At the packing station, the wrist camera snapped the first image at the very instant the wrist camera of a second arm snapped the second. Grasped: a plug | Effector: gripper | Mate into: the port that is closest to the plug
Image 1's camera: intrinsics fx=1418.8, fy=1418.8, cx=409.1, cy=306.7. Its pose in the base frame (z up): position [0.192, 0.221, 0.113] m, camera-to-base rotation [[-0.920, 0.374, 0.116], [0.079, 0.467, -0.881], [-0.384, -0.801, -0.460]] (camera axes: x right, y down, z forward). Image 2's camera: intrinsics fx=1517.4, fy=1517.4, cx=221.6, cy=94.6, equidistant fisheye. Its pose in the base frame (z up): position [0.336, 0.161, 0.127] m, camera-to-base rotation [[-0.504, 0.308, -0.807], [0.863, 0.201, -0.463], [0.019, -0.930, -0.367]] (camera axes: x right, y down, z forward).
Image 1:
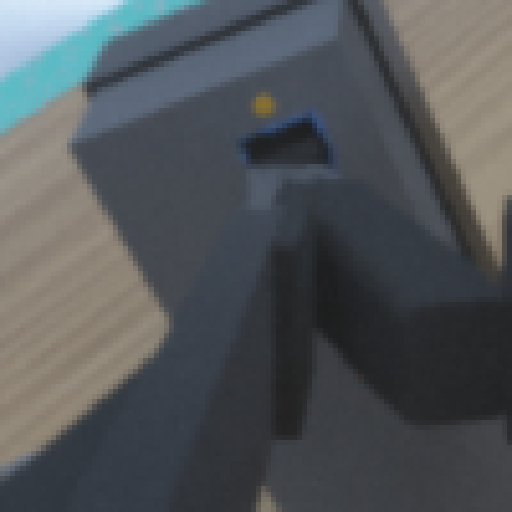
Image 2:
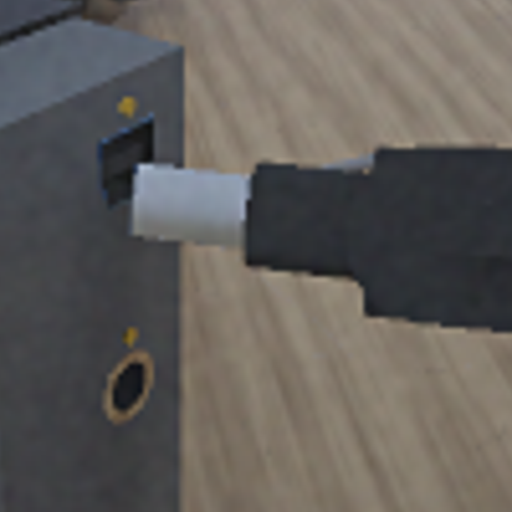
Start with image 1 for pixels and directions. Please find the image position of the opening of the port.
(291, 159)
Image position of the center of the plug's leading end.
(284, 198)
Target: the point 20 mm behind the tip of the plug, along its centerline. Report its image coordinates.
(347, 257)
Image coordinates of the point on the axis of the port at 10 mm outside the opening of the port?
(283, 200)
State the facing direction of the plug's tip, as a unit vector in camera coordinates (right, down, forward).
[-0.37, -0.34, 0.87]
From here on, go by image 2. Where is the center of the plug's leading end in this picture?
(140, 201)
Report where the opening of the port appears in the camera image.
(127, 164)
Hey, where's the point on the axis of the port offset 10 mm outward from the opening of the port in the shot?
(204, 189)
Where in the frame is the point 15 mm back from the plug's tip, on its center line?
(282, 218)
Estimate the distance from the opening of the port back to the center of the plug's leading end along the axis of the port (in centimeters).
0.3
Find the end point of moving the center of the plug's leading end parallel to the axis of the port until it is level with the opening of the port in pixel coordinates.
(116, 193)
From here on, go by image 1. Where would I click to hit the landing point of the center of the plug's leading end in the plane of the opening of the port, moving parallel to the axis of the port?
(286, 186)
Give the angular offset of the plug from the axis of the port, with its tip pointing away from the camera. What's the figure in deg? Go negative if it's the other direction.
13
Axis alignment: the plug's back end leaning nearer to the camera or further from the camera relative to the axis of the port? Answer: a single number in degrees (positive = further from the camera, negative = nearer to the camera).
-13
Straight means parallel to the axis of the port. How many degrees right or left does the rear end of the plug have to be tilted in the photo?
20° left.
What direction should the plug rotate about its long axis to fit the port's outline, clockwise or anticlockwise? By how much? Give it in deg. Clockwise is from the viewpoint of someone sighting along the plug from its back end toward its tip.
28 degrees anticlockwise
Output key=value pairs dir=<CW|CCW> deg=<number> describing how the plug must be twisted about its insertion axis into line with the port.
dir=CCW deg=28
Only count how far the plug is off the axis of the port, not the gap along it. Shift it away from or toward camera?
Toward
